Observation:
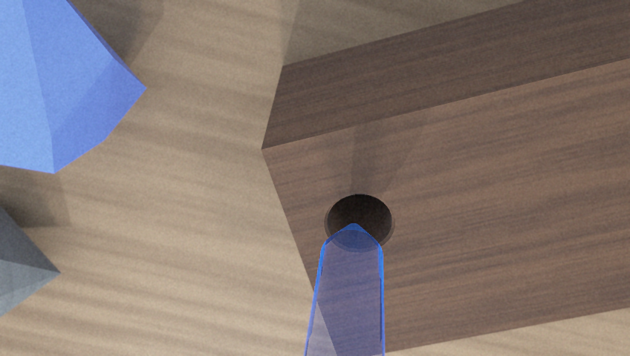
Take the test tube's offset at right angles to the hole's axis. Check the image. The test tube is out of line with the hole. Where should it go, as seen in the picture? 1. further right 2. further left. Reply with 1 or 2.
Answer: 1
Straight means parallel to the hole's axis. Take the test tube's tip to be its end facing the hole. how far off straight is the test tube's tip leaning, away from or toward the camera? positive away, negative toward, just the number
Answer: +5°
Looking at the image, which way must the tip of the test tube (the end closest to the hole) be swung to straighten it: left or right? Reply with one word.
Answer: left
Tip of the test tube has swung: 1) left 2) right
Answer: 2
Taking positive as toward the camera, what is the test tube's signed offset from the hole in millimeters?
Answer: -1.0 mm
